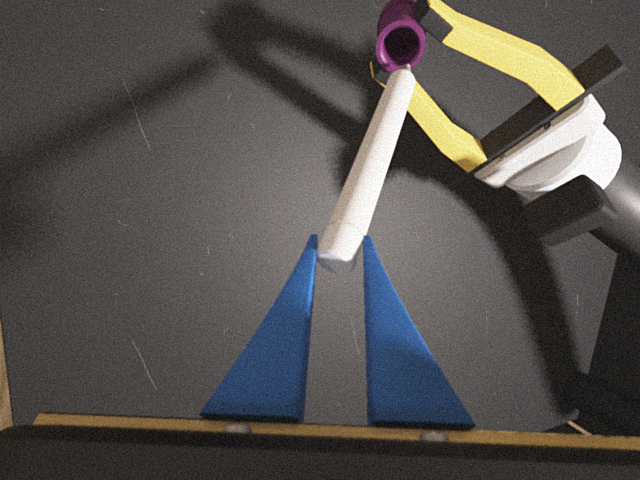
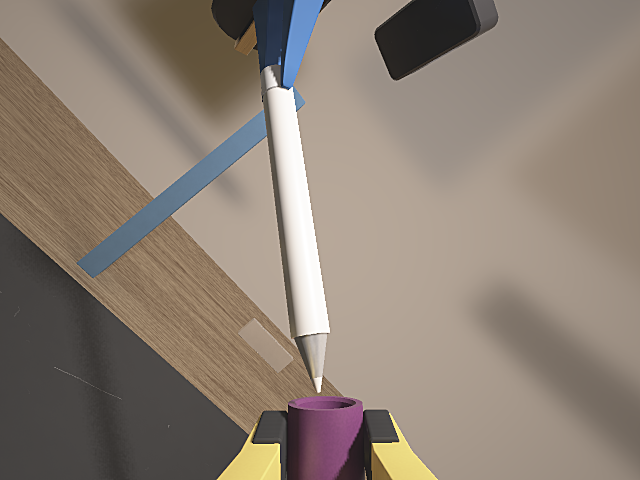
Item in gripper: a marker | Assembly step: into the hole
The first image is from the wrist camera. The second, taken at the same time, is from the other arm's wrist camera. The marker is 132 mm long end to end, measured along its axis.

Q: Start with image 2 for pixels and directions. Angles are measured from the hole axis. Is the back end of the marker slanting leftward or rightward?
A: It slants leftward.
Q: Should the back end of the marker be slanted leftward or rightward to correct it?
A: It should be slanted rightward.
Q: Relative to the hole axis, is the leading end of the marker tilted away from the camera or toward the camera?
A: Toward
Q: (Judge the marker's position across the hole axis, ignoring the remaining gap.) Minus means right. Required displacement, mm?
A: -2 mm
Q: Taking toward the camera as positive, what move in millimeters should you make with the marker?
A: -8 mm
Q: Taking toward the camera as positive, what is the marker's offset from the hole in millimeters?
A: 8 mm
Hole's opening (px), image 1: (399, 48)
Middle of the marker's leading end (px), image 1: (407, 65)
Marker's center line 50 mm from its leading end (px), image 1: (387, 119)
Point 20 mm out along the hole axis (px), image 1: (398, 64)
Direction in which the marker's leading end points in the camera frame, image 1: [0.31, -0.79, 0.53]
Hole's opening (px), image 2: (325, 402)
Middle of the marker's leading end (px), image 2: (318, 392)
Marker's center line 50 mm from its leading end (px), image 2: (298, 248)
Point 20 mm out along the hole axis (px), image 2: (324, 342)
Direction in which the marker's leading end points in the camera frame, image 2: [0.15, 0.93, -0.32]
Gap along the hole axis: 5 mm
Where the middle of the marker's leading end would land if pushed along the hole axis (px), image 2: (318, 407)
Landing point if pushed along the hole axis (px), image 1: (408, 61)
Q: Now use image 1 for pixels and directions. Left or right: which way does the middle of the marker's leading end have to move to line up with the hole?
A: Left
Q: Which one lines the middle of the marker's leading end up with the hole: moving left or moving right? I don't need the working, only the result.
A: Left
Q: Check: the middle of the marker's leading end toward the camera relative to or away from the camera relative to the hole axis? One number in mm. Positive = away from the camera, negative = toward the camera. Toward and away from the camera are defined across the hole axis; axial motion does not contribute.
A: 7
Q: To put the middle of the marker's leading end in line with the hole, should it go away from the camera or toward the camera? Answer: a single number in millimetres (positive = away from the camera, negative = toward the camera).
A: -7
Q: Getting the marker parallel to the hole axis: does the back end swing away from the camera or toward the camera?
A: Toward
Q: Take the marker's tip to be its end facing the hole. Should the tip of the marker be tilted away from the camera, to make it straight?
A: Yes
